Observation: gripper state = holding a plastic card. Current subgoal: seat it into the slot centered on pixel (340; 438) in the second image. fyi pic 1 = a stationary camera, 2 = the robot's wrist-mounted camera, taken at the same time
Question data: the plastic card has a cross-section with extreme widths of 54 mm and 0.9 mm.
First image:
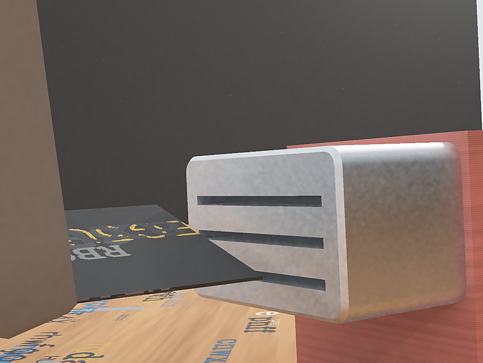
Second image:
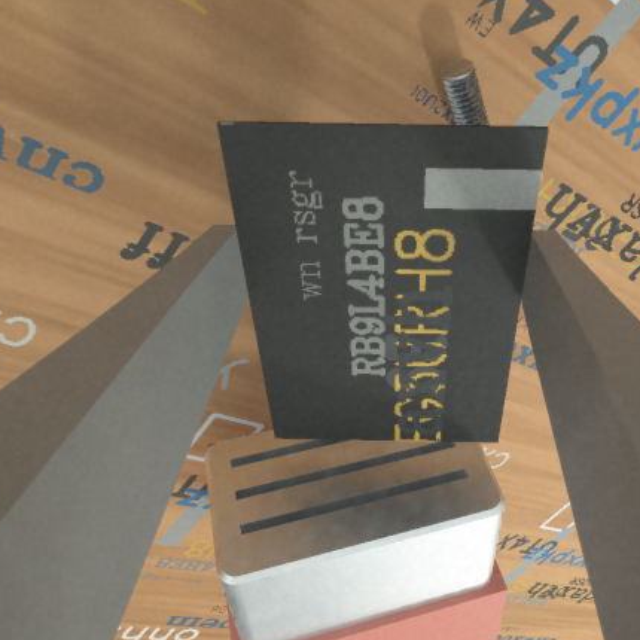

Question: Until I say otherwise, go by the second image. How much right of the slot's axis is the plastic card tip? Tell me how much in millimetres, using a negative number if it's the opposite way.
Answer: 11

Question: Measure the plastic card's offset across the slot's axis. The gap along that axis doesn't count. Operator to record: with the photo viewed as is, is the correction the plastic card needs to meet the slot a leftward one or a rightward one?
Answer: Leftward

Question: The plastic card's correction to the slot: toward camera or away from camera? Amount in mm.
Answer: Away from camera, 8 mm.

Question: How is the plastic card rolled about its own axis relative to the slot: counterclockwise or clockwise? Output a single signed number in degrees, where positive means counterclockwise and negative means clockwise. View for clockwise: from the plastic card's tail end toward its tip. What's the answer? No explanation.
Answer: -17
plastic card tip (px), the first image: (204, 238)
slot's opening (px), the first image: (256, 275)
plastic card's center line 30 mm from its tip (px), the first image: (95, 248)
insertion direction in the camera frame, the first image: [0.84, -0.05, 0.54]
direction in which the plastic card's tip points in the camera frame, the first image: [0.84, -0.04, 0.54]
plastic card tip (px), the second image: (386, 439)
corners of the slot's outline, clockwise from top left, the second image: (230, 459), (441, 410), (444, 418), (231, 467)
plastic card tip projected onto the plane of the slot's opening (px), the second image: (386, 460)
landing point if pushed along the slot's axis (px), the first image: (233, 235)
